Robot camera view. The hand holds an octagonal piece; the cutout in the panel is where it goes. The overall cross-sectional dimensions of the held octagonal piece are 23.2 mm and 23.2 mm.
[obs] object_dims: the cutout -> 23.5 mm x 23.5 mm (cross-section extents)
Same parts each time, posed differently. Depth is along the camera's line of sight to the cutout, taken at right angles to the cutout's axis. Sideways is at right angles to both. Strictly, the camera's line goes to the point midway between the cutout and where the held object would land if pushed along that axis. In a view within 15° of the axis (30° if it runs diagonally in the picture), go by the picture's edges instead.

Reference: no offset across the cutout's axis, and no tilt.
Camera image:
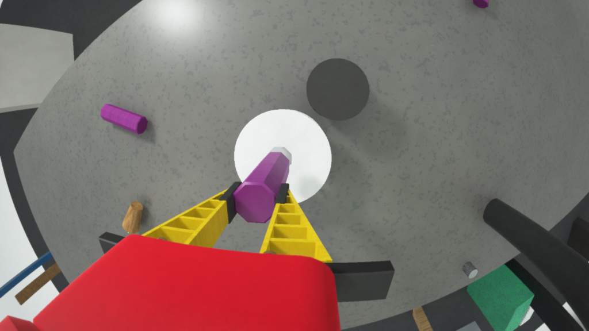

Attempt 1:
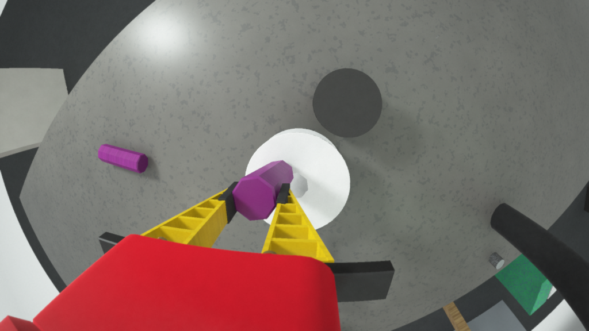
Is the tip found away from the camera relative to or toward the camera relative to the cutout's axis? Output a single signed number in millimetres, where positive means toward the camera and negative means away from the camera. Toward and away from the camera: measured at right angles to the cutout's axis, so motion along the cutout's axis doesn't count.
+8.3
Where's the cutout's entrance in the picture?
(294,186)
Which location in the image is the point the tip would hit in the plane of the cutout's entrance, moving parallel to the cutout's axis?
(280,172)
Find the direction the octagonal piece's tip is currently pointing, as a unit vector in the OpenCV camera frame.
[0.10, -0.12, 0.99]

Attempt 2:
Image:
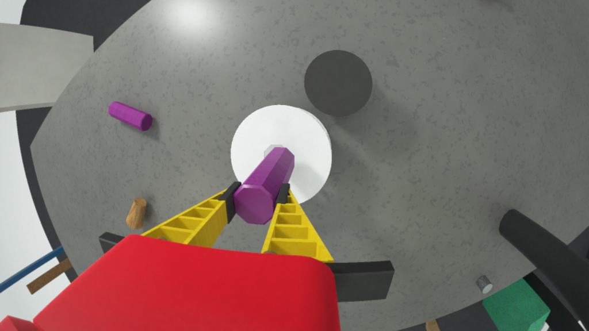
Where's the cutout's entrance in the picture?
(276,157)
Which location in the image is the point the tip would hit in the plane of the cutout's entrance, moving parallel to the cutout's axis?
(283,157)
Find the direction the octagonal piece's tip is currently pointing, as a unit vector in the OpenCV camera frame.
[0.12, -0.31, 0.94]

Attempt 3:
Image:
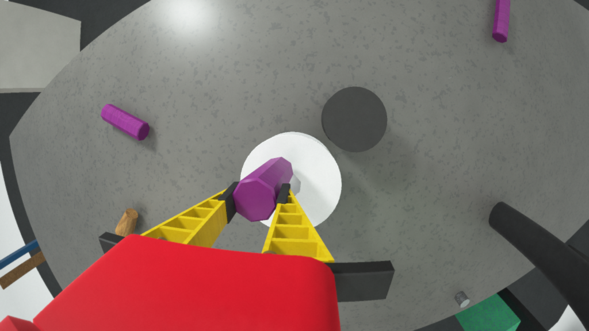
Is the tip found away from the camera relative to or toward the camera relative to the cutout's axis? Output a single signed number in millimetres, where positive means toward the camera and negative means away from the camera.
+13.4
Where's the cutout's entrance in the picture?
(287,185)
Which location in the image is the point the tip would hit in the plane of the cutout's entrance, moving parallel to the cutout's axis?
(280,167)
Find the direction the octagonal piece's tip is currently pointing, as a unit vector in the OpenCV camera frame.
[0.09, -0.17, 0.98]

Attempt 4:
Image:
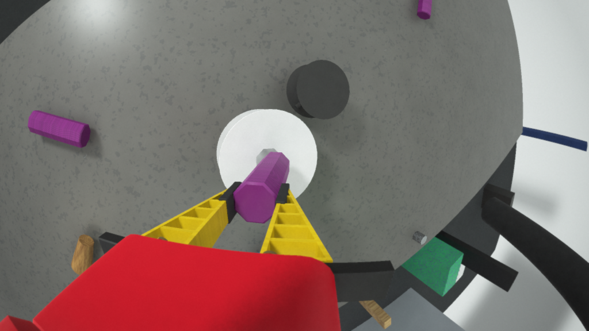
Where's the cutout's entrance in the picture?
(268,161)
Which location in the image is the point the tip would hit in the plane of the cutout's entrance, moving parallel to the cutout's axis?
(270,161)
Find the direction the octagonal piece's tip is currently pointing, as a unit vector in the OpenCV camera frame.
[0.06, -0.24, 0.97]

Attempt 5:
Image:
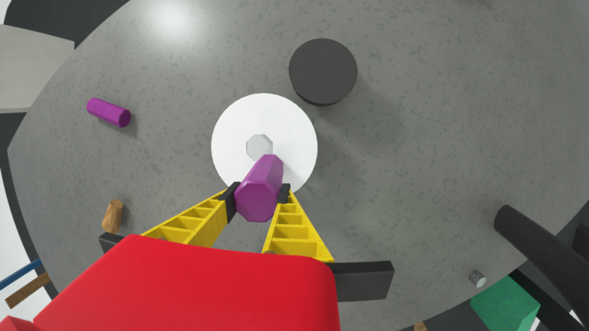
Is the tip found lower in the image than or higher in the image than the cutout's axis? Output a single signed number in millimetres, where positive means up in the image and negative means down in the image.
-16.7
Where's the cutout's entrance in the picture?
(259,147)
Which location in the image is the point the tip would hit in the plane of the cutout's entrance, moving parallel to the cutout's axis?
(270,167)
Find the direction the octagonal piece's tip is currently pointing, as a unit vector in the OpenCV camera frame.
[-0.02, -0.21, 0.98]

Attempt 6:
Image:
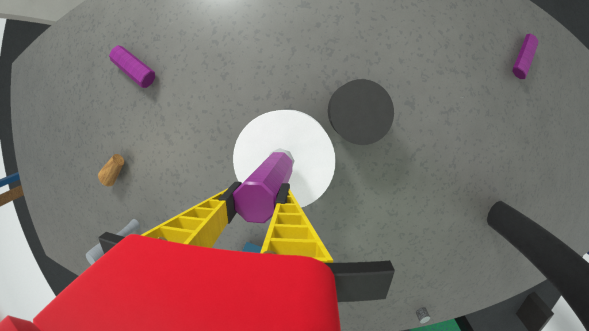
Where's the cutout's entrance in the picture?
(280,161)
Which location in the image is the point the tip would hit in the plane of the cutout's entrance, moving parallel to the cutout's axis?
(280,161)
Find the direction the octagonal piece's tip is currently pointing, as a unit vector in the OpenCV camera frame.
[0.09, -0.24, 0.97]

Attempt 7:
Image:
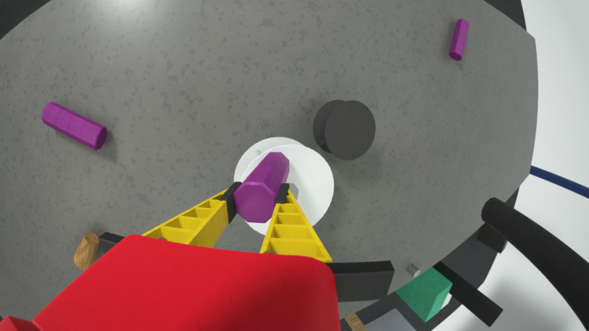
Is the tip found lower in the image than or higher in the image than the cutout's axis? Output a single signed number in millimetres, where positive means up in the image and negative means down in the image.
+31.0
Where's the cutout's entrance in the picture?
(286,194)
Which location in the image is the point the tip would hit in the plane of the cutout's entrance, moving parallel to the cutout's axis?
(274,163)
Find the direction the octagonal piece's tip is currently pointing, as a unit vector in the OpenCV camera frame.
[0.06, -0.24, 0.97]
